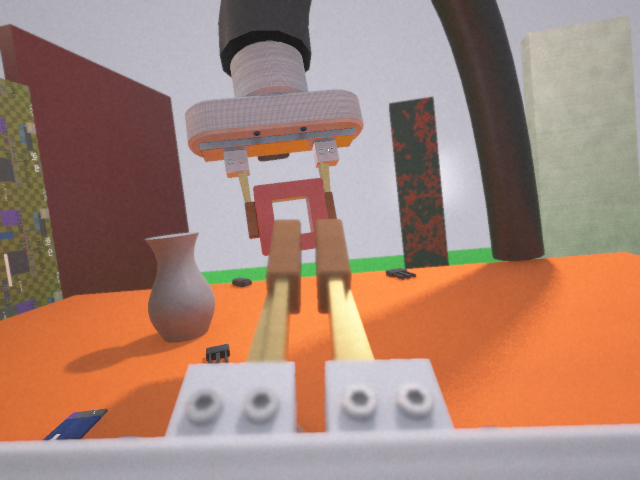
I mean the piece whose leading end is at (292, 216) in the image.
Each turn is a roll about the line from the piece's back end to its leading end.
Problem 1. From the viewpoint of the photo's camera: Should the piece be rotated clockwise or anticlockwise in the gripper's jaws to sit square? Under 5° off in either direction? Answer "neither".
neither
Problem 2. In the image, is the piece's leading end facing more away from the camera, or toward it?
toward
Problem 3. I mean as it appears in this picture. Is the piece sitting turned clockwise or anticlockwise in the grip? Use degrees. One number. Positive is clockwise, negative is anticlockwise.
0
